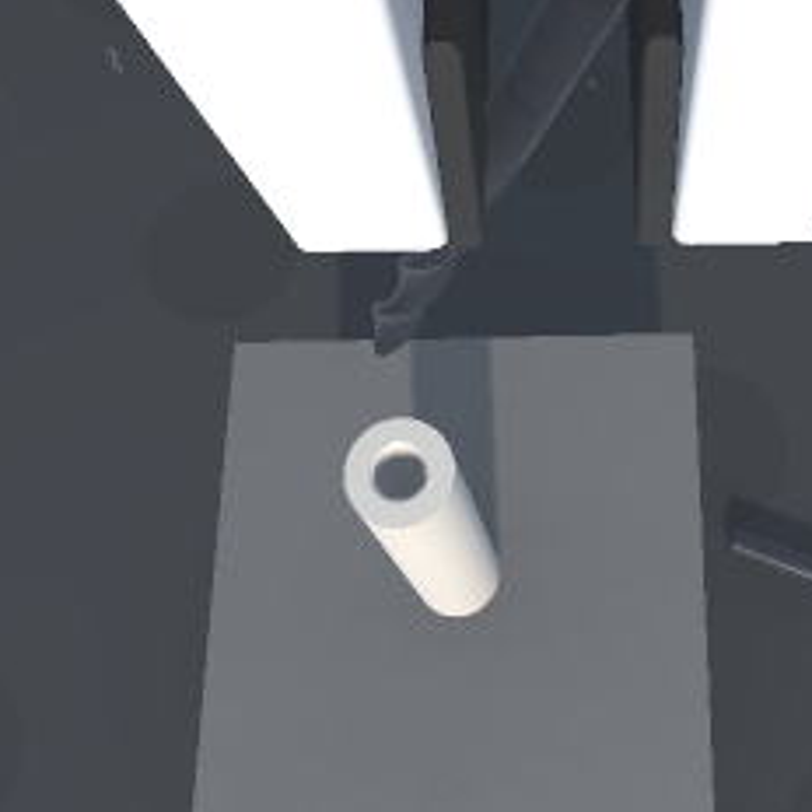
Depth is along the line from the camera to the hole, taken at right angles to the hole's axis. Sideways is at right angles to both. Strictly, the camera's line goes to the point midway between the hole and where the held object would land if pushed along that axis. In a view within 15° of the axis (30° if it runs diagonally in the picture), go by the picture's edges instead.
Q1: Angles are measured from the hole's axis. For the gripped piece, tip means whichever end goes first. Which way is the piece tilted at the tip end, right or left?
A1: Left
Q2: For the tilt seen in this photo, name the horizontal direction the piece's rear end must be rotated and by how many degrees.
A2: Left, 18°
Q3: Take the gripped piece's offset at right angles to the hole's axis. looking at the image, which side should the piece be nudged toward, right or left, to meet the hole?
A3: left
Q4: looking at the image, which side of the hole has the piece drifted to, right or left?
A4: right
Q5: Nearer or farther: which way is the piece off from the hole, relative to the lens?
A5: Farther
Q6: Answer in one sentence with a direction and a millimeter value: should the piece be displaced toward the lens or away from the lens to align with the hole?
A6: It should be displaced 6 mm toward the lens.
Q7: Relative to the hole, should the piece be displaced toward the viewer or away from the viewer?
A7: Toward the viewer
